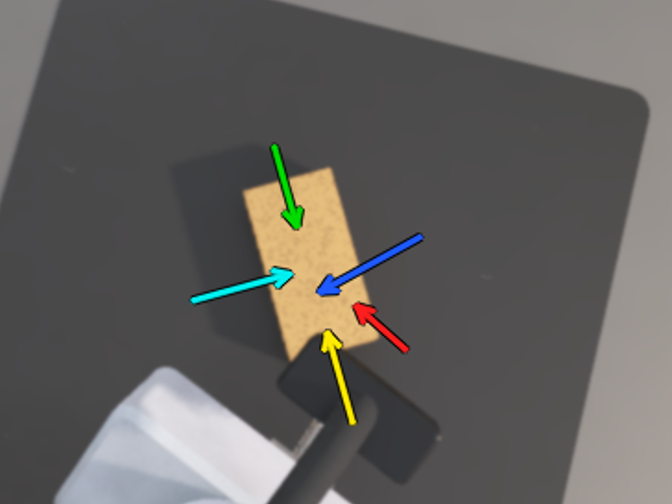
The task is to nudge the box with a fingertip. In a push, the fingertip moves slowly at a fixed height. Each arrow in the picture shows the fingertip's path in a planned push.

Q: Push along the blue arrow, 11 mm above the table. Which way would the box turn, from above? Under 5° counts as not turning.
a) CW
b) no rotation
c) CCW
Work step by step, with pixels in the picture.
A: The push goes from [419, 237] to [321, 291].
In the picture, it goes mostly left.
The center of mass is at [309, 266].
The push's line passes below the center of mass.
Pushing left, below the center of mass, turns it clockwise.
Answer: a
